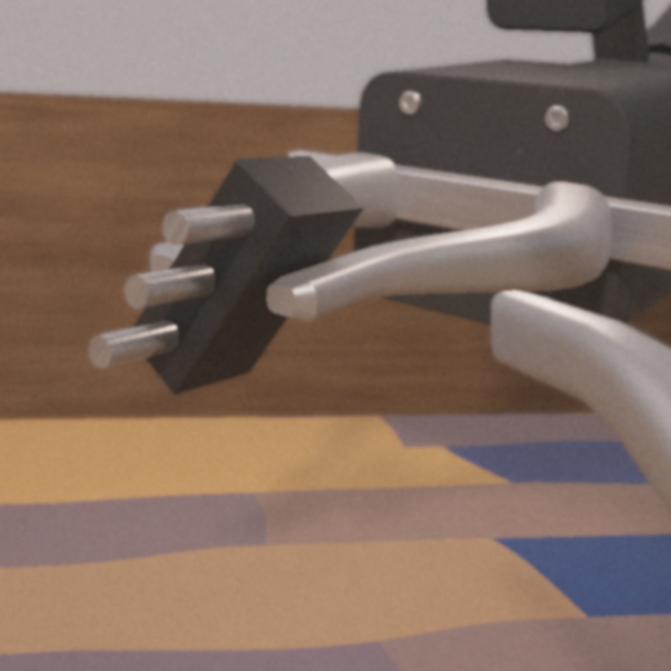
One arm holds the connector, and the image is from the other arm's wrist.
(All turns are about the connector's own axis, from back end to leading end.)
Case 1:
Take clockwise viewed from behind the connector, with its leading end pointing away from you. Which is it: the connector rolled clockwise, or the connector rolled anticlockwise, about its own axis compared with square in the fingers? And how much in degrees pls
anticlockwise, 32°
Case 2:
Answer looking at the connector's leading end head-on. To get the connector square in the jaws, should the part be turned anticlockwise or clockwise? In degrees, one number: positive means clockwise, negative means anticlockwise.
-32
